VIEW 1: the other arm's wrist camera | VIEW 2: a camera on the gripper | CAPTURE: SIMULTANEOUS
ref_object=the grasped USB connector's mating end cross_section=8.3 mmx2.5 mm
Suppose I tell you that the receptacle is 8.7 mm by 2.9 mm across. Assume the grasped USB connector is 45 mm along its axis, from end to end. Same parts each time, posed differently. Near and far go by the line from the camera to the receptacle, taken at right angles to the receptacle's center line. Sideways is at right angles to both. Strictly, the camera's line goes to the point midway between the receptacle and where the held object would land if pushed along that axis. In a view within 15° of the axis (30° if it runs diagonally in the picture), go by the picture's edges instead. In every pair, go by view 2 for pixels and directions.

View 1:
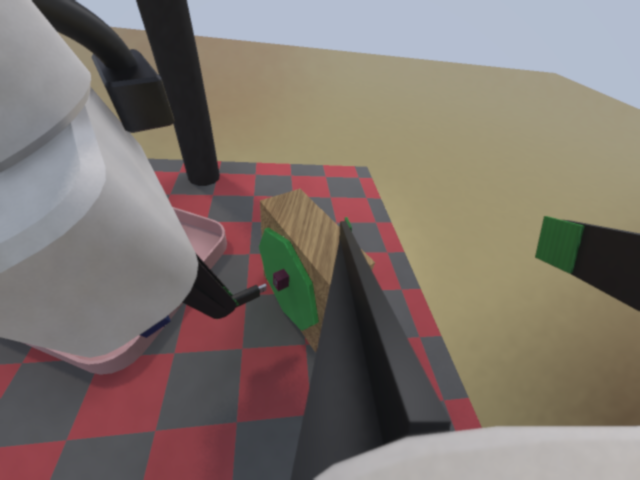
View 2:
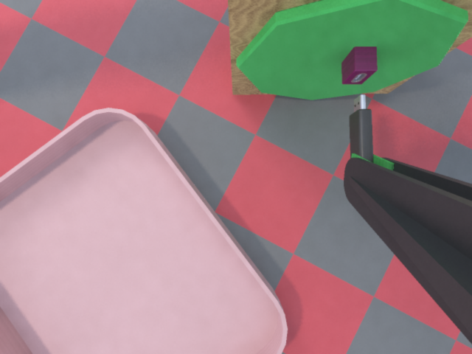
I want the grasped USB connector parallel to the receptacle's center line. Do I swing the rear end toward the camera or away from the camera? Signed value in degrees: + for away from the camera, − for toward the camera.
0
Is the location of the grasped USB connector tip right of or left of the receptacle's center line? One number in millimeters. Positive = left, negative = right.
0.0
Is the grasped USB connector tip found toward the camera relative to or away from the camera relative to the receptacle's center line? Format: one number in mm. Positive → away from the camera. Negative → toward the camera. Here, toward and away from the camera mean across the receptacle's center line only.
0.0
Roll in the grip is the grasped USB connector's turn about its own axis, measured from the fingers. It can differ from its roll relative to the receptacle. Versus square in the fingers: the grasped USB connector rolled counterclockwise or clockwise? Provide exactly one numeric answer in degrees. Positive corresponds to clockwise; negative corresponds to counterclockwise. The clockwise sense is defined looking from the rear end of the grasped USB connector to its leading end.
0
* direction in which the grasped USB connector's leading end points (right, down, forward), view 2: [-0.01, -1.00, 0.06]

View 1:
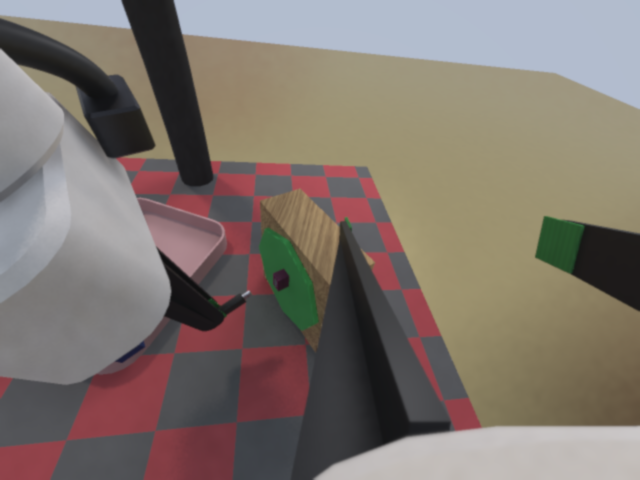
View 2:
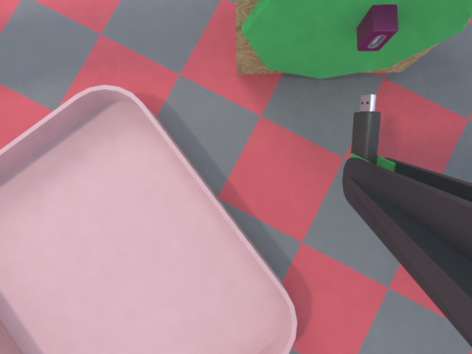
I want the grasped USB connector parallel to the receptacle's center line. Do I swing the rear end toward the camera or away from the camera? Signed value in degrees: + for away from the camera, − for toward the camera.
-15
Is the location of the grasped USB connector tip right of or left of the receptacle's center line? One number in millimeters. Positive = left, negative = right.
4.0
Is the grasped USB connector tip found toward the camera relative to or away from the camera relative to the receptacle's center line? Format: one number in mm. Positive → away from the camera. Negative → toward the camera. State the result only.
1.1
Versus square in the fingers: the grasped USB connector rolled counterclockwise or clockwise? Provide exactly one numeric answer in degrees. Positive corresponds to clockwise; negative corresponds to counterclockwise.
10
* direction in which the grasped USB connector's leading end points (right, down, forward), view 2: [-0.02, -0.98, -0.21]

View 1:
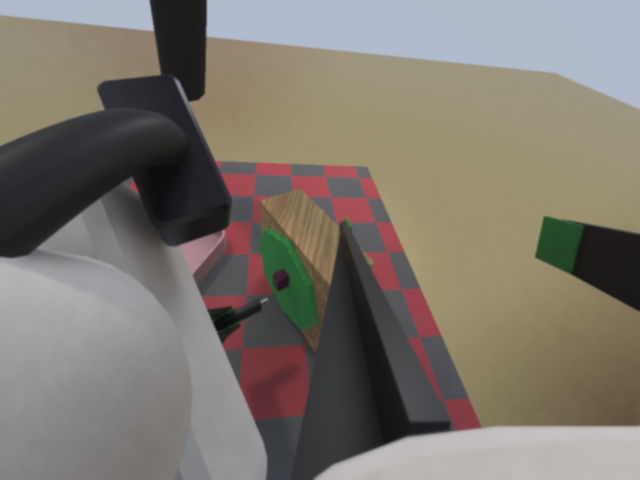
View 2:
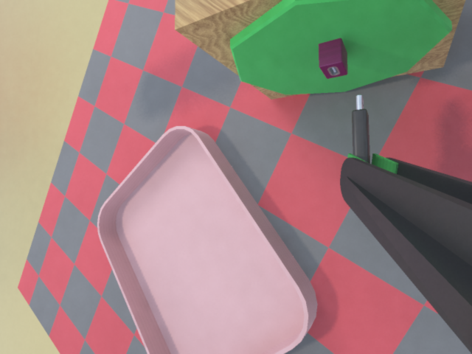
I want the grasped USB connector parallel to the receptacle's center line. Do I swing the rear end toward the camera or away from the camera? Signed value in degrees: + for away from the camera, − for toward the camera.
0
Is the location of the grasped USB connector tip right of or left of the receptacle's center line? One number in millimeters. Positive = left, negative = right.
-10.6
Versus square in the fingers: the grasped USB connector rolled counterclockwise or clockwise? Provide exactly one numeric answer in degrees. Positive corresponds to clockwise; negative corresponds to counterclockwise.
-29
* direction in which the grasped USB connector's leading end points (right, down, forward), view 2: [-0.01, -1.00, 0.06]

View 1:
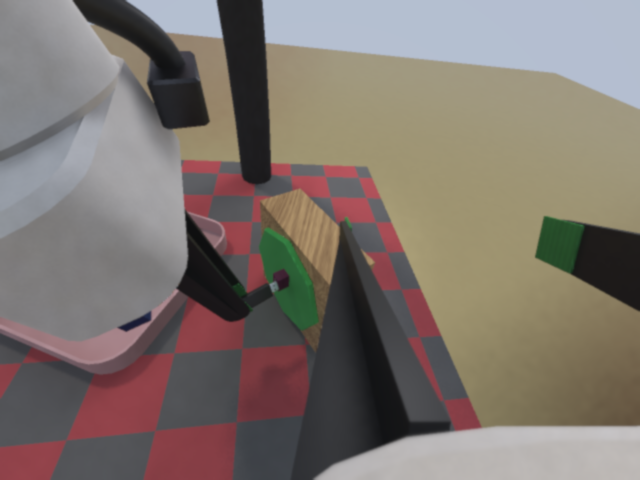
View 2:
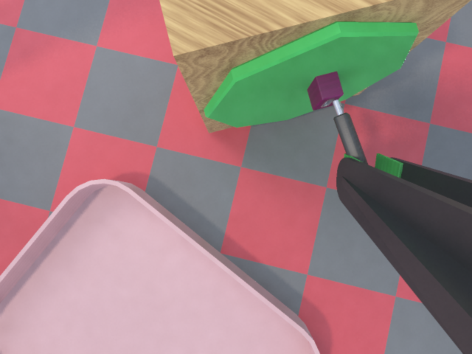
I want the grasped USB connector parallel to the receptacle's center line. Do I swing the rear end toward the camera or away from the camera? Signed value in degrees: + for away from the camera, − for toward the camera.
-2
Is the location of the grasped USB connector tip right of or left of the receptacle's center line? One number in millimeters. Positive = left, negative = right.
-3.7
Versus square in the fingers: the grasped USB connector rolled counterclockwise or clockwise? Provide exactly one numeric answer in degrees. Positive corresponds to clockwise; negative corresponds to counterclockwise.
-30
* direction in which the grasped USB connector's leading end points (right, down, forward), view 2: [-0.32, -0.94, 0.05]
